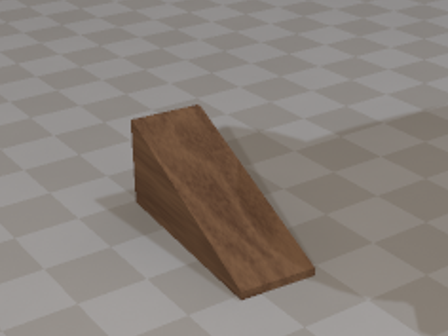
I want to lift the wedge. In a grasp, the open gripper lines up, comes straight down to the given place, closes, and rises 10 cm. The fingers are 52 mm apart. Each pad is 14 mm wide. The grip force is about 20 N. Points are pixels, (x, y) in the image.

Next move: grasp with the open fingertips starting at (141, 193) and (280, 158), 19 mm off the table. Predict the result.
It's held firmly, and lifts cleanly.
